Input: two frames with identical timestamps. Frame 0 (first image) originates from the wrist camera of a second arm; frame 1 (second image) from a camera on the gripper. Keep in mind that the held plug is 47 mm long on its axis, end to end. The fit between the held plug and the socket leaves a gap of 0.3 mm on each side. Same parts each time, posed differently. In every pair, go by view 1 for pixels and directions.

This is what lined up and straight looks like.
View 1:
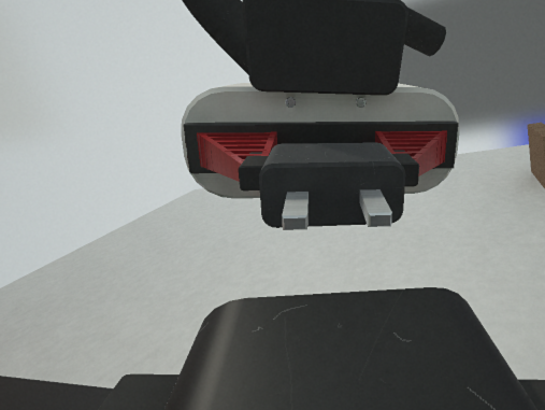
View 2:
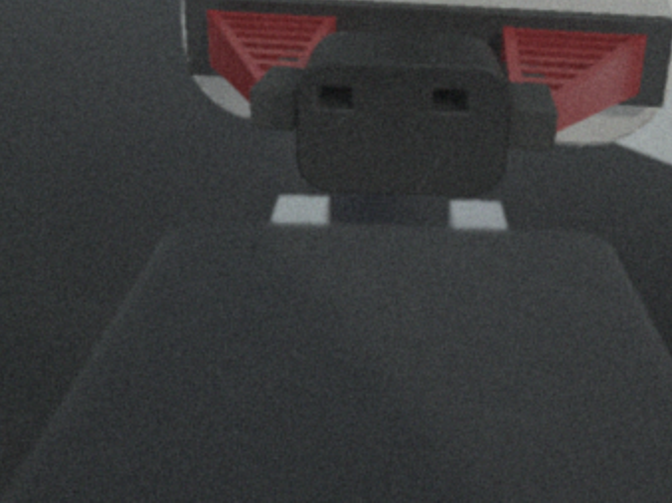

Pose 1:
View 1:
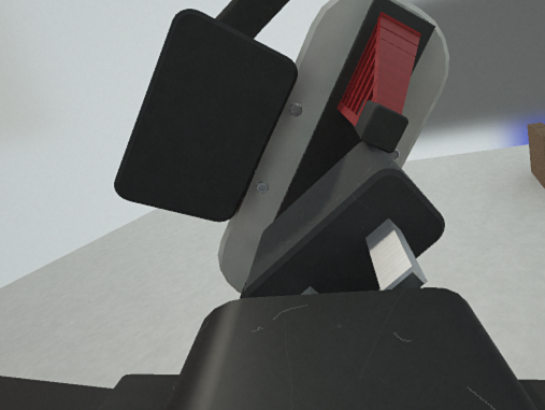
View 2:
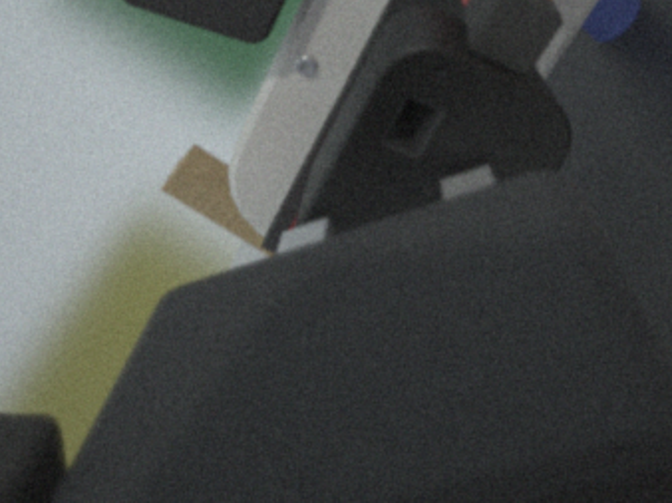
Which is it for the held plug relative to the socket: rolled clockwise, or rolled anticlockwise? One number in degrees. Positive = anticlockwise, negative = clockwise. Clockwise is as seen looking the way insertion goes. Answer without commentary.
-43
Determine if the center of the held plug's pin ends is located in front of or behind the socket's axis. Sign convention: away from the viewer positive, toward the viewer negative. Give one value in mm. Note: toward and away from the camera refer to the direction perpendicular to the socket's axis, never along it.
2.2
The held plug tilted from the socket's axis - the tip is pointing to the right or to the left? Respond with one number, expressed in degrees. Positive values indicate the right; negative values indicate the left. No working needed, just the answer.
0

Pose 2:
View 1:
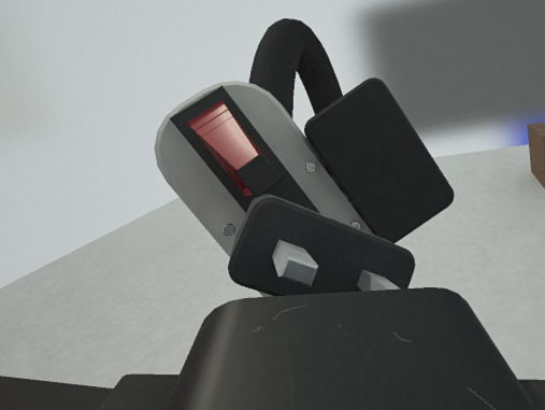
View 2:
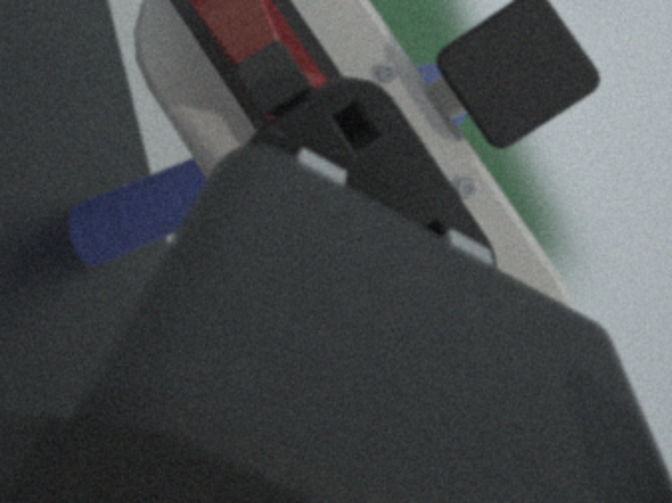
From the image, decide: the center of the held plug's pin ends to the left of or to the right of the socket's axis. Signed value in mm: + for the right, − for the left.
0.8
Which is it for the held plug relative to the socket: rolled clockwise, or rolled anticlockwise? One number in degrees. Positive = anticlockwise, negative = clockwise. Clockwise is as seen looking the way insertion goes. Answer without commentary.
26
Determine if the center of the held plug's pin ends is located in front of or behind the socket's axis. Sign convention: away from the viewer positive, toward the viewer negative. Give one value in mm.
2.7
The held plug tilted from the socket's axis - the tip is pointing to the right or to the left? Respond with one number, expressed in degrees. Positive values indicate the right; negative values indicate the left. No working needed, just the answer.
14

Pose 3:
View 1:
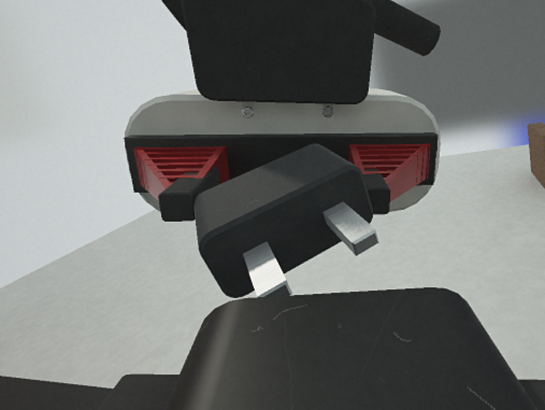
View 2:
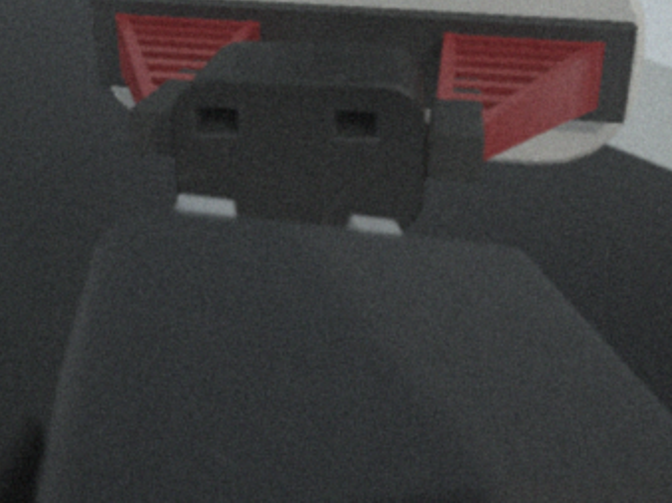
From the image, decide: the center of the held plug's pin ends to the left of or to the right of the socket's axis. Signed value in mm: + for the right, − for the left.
-4.4
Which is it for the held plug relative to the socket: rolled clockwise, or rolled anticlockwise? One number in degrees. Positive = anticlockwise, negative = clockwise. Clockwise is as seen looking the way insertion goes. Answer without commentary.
-18
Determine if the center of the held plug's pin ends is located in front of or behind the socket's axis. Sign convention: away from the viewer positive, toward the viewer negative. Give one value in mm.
2.9
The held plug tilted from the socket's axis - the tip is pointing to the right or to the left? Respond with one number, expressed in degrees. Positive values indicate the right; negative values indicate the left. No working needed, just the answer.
21

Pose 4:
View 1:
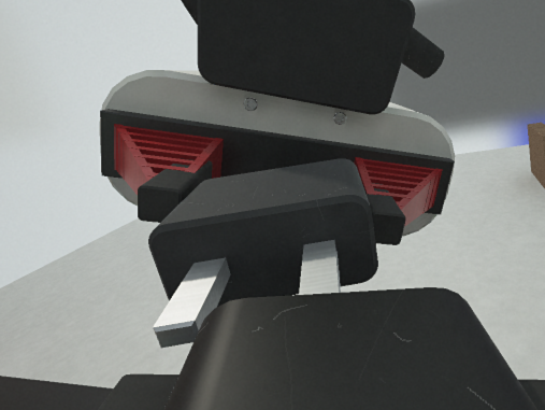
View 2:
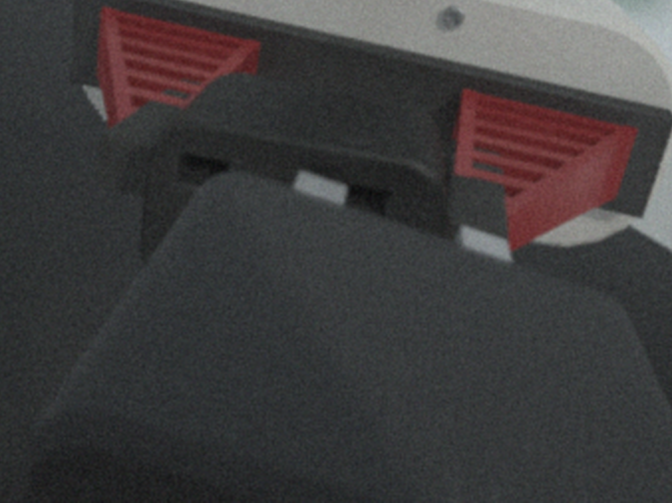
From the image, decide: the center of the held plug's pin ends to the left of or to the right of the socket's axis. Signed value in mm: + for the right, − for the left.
-15.9
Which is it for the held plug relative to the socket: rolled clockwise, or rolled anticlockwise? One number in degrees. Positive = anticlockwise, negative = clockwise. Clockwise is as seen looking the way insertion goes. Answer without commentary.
-9
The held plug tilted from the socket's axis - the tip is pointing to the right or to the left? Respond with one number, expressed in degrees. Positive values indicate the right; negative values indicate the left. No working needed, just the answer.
-1
